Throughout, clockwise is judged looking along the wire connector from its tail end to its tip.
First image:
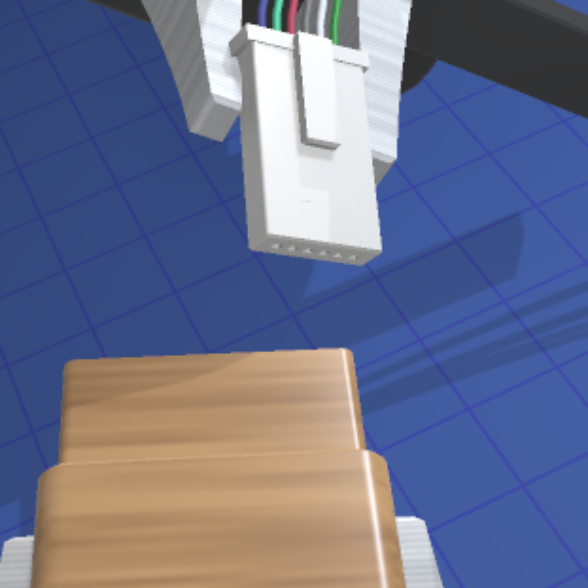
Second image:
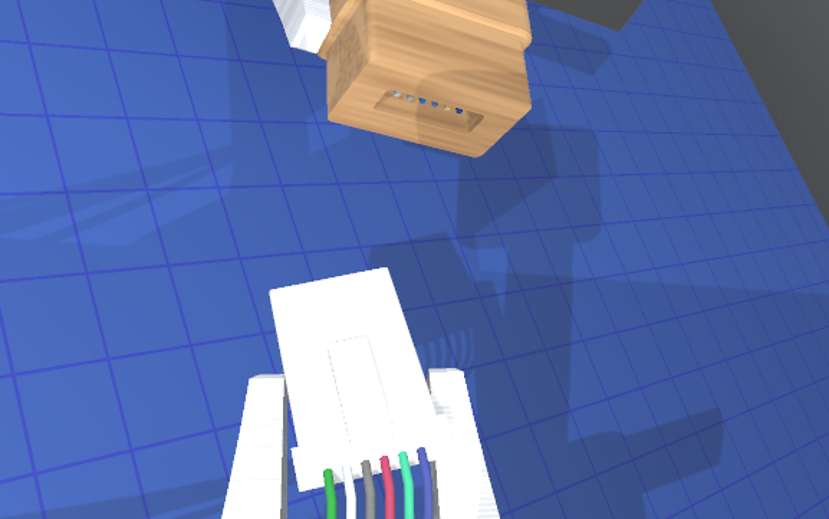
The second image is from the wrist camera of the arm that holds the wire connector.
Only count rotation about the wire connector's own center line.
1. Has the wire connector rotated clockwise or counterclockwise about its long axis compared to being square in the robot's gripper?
Counterclockwise
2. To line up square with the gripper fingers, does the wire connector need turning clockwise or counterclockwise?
Clockwise
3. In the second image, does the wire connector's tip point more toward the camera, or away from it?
Away
